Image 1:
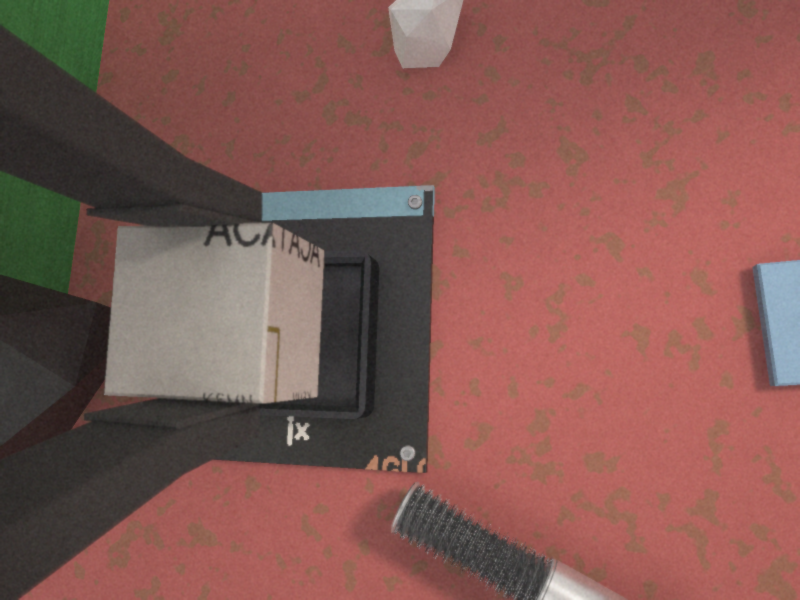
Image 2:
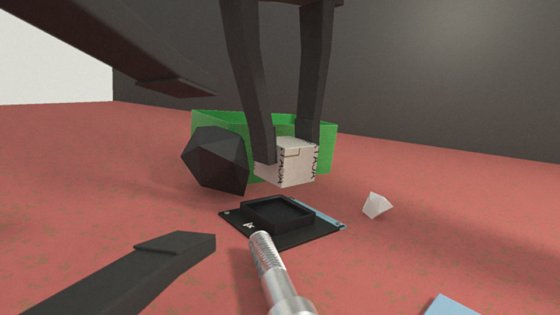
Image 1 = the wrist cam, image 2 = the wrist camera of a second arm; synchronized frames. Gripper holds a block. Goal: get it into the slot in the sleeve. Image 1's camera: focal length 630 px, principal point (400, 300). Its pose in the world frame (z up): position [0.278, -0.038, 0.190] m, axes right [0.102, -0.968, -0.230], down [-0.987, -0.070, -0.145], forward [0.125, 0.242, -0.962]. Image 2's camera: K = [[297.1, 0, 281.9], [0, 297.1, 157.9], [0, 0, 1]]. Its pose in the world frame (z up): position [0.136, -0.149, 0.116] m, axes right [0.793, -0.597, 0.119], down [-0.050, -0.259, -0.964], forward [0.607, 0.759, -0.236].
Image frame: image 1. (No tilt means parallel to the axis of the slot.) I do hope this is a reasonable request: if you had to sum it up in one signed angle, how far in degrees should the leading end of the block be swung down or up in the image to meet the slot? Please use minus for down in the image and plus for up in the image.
-2°

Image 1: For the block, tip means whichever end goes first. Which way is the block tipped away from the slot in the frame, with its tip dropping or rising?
rising

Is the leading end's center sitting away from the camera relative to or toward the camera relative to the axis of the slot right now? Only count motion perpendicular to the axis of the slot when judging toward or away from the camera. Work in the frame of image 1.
toward

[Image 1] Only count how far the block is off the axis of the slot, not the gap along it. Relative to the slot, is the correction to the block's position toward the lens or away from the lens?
Away from the lens

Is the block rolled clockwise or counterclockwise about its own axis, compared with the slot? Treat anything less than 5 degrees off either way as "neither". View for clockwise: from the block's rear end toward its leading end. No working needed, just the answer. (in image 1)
neither

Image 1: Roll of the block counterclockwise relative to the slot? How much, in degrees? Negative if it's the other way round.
-1

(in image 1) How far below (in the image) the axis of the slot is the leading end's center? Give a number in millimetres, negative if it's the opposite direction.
-0.6

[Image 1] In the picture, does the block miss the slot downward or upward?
It misses upward in the picture.
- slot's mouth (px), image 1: (288, 332)
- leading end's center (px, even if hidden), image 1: (254, 321)
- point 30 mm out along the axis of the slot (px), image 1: (242, 321)
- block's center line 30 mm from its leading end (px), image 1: (190, 311)
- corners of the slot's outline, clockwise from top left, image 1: (229, 263), (359, 261), (353, 406), (219, 401)
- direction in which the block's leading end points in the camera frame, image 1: [0.23, 0.11, 0.97]
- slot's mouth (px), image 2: (277, 207)
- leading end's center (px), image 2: (283, 178)
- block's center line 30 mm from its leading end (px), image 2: (287, 143)
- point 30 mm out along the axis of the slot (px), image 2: (282, 175)
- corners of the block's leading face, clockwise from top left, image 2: (254, 174), (285, 169), (313, 181), (281, 188)
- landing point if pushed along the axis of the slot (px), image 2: (279, 208)
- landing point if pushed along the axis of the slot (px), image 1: (296, 332)
